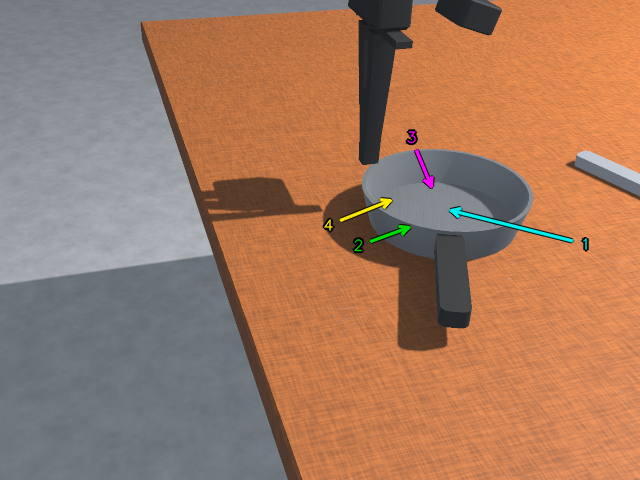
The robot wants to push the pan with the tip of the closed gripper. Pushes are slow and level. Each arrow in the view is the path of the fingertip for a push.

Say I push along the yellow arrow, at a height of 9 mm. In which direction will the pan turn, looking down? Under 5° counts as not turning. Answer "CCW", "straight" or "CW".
CW
